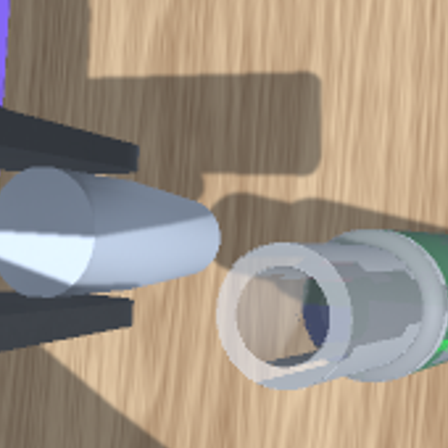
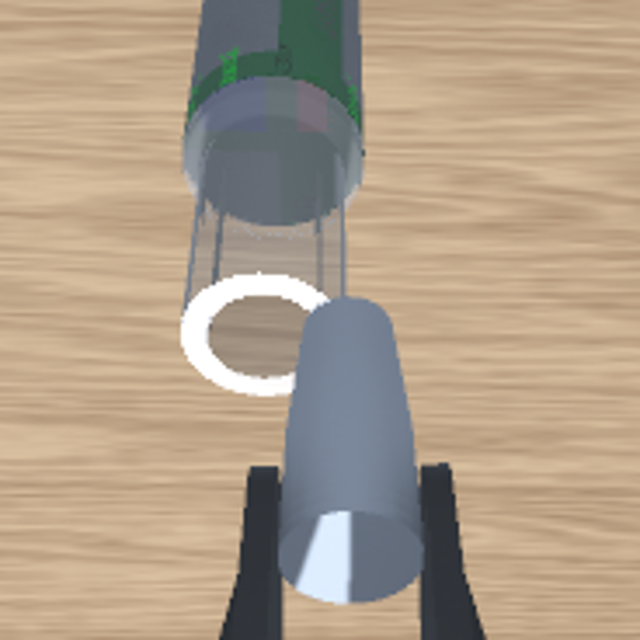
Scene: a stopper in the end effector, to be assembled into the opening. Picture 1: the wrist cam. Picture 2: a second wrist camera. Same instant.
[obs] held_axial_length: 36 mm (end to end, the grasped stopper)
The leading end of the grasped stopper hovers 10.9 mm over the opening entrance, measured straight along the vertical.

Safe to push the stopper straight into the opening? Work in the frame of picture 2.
Not yet. Move the stopper 10.9 mm to the left and 11.6 mm further from the camera. Then guide it straight in.
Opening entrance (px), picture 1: x=282, y=316
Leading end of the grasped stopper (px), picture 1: x=186, y=237
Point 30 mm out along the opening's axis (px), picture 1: x=186, y=328
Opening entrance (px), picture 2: x=263, y=337
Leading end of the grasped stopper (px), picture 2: x=348, y=330
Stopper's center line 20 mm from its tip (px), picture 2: x=349, y=448
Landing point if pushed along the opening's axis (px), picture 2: x=347, y=274
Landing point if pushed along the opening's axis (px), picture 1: x=219, y=238

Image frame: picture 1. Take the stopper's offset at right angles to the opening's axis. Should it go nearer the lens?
Yes

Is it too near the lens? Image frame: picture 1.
No
